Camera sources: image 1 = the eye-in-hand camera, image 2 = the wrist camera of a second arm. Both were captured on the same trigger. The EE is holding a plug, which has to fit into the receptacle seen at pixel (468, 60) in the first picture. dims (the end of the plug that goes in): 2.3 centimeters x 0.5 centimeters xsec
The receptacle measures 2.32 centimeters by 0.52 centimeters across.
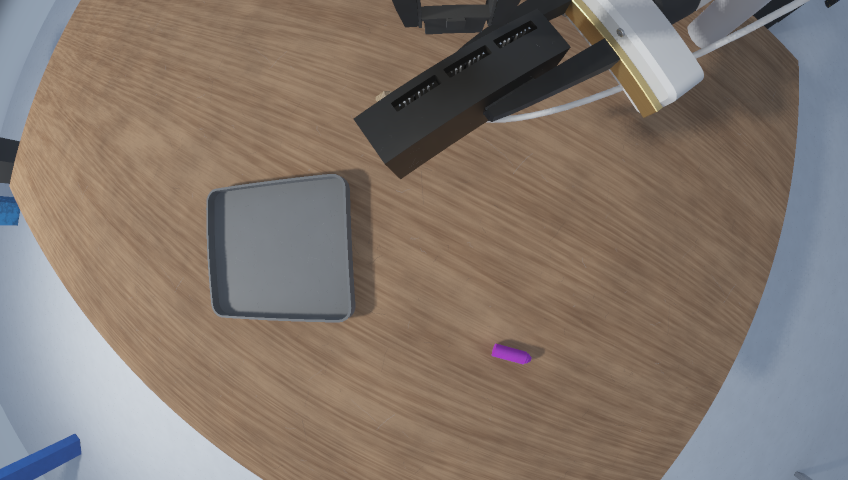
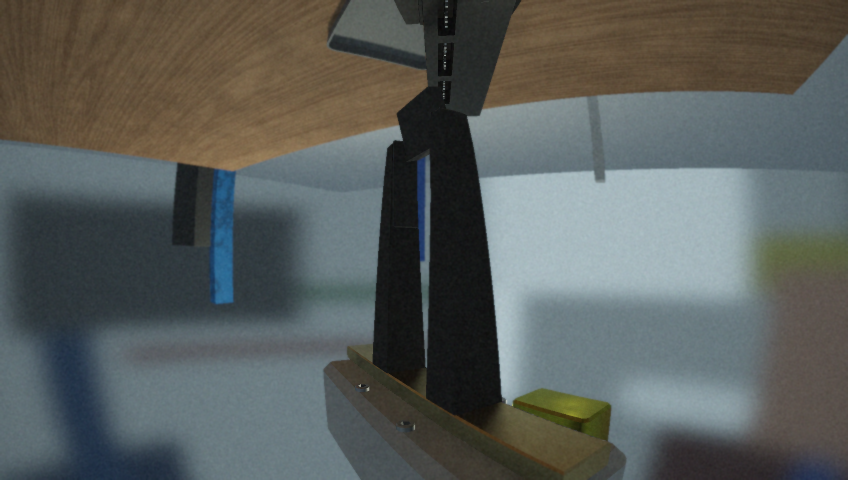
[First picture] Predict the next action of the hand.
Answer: Tilt the plug's rear end 2.4 degrees left and 11.0 degrees away from the camera, pivoting on its leading end. Roll it 31.3 degrees counterclockwise, as seen from its rear end. Shift the plug 8 mm right and 8 mm toward the camera. Then slide it straight in.
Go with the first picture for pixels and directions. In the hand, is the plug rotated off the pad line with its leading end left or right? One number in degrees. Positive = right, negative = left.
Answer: 1.1
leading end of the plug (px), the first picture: (453, 28)
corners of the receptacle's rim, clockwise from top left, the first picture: (442, 69), (485, 44), (492, 53), (449, 78)
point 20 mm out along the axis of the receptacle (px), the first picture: (471, 39)
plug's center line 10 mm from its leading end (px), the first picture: (454, 19)
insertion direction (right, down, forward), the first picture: [0.05, -0.06, 1.00]
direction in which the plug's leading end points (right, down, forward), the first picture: [0.03, -0.25, 0.97]
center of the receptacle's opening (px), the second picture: (445, 60)
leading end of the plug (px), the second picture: (416, 100)
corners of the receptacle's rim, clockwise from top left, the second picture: (437, 43), (454, 42), (451, 75), (437, 76)
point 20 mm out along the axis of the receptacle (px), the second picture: (450, 112)
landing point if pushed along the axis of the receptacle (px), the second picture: (414, 63)
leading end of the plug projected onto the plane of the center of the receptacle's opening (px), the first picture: (452, 44)
